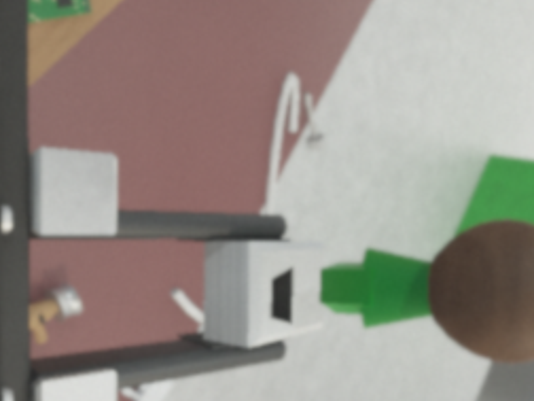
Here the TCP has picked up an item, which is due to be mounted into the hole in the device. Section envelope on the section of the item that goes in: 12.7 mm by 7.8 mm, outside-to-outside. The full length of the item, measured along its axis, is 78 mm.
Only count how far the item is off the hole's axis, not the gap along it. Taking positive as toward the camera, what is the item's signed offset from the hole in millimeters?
-3 mm
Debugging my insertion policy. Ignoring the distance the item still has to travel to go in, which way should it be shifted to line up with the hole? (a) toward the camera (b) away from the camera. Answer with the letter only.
a
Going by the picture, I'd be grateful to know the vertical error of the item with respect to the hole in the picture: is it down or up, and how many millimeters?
Up, 3 mm
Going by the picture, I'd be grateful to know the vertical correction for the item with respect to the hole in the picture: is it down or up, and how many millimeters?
Down, 3 mm
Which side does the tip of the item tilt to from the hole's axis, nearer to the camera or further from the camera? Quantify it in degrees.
1 degree nearer
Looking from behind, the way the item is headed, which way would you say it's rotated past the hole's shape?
Clockwise.
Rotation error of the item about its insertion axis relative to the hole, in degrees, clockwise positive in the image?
+9
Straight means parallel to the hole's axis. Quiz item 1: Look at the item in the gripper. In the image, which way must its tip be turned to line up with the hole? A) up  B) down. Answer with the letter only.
A
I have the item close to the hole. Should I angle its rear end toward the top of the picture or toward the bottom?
Bottom
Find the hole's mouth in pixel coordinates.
(282, 297)
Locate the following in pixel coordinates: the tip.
(327, 286)
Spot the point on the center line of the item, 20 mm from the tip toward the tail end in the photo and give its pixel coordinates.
(408, 288)
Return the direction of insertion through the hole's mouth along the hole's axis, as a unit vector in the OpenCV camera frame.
[-0.77, -0.02, 0.64]
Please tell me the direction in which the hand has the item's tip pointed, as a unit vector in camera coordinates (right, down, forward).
[-0.78, 0.03, 0.62]
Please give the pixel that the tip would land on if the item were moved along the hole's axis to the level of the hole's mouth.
(289, 283)
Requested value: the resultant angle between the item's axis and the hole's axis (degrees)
3
